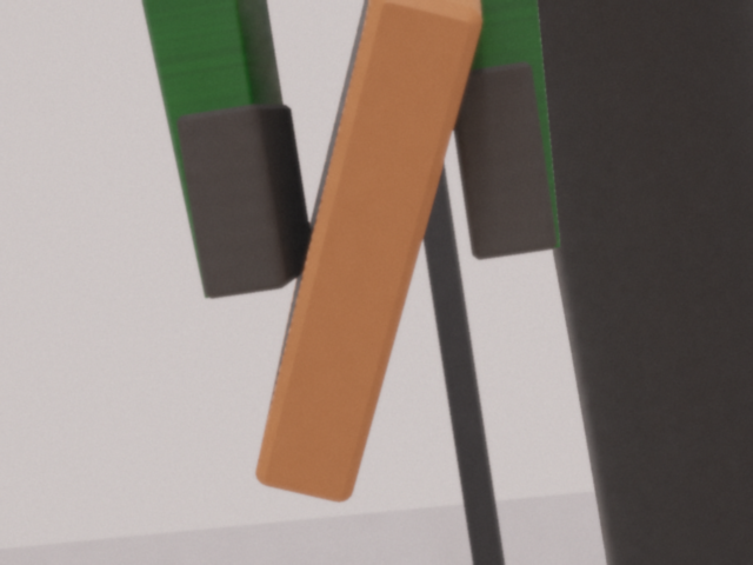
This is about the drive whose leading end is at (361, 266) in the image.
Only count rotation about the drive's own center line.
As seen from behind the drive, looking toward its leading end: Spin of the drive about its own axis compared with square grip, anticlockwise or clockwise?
Anticlockwise

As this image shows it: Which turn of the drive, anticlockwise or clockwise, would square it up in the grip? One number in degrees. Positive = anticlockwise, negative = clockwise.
24
